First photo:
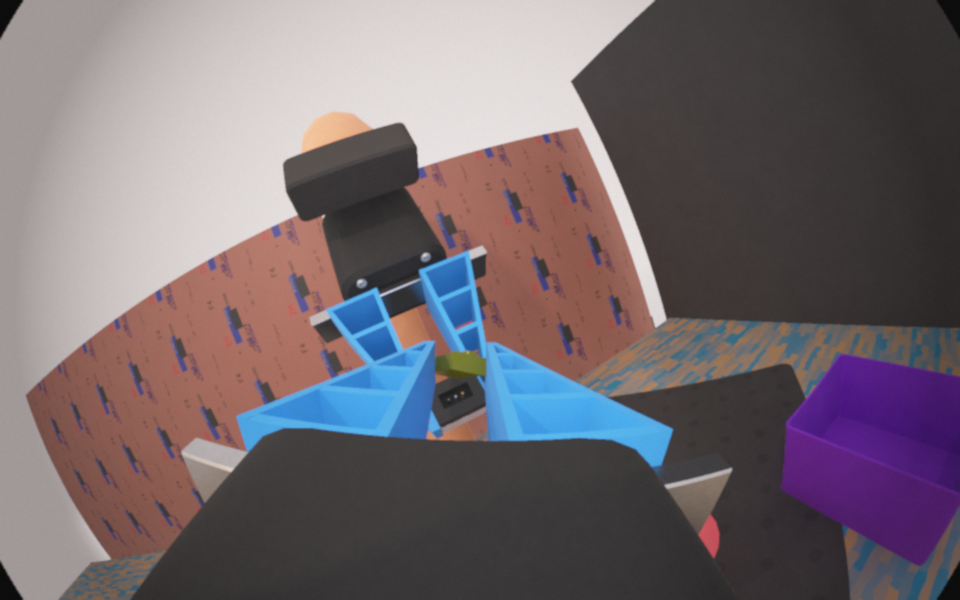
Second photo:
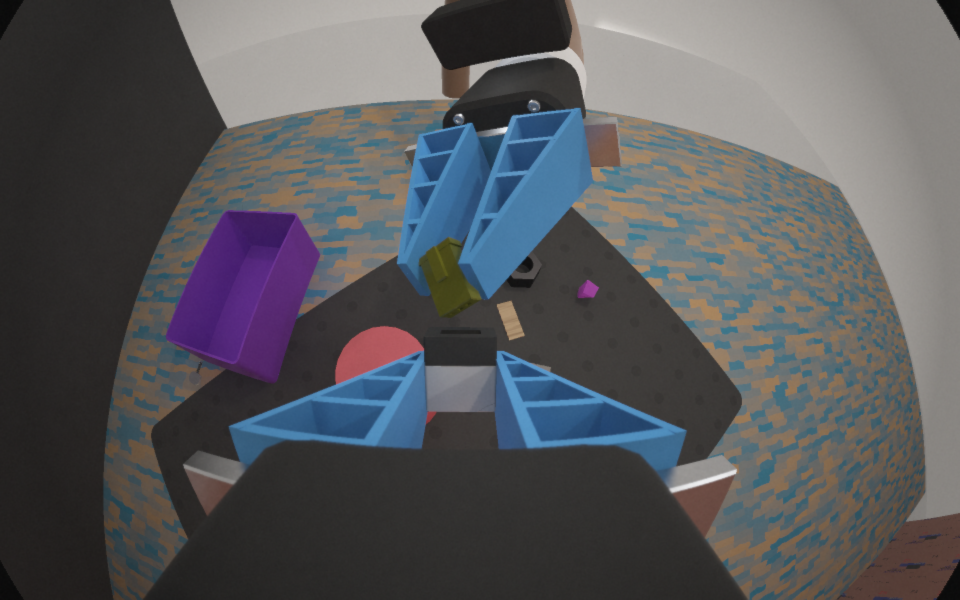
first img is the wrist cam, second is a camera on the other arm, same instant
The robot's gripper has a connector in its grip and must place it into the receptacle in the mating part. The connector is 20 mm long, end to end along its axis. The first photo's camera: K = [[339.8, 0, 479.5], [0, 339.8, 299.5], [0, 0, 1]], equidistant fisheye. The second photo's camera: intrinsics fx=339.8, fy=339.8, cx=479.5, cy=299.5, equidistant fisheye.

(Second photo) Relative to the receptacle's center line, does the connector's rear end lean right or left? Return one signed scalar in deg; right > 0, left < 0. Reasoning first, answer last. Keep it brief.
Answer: Leading end at [460, 308]
20 mm back along its center line: [438, 250]
If it were straight, that would be at [461, 238]
The difference has a component of 23.7 px left
At about 3.38 px/mm, that's 23.7 / 3.38 = 7.0 mm
Its rear end leans asin(7.0 / 20) = 20° that way, so its leading end points right
=> -20
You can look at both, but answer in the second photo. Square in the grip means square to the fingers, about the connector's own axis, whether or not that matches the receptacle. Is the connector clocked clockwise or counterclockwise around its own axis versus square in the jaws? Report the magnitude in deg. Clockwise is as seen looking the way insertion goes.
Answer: 6° clockwise
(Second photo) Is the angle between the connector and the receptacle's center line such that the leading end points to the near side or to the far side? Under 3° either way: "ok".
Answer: near side
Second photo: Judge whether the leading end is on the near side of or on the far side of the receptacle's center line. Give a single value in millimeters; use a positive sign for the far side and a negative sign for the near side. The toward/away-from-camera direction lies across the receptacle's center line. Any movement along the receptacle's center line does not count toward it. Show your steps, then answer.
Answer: The second photo: leading end at [460, 308], receptacle at [460, 331]
The first photo: leading end at [443, 368], receptacle at [455, 395]
Let g be the gap along the axis, d the offset away from the second photo's camera, and s the offset to the right in the second photo
s ≈ 0.0 mm
In the second photo it looks 6.6 mm out along the axis: 0.98 g + 0.2 d = 6.6
In the first photo it looks 10.5 mm out along the axis: 0.24 g - 0.9 d - 0.35 s = 10.5
Solving: g = 8.6 mm, d = -9.4 mm
=> -9.4
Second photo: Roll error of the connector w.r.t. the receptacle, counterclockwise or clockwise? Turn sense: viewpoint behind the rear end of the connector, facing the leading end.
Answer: clockwise
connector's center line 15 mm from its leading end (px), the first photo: [463, 365]
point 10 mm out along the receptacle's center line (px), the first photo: [454, 388]
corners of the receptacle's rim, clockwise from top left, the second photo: [441, 329], [480, 329], [481, 333], [439, 333]
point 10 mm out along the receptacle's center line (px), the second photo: [460, 300]
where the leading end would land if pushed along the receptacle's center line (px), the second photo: [460, 338]
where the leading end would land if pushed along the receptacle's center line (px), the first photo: [444, 375]
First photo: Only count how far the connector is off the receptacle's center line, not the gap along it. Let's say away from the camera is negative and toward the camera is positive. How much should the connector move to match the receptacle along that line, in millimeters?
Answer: +8.8 mm
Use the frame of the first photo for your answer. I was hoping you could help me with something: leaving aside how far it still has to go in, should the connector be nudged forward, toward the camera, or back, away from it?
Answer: forward
